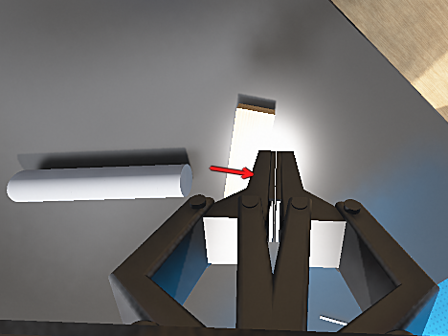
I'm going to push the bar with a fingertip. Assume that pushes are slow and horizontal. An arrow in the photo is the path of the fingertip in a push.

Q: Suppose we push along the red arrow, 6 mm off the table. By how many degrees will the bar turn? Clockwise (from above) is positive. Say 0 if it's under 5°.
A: -31
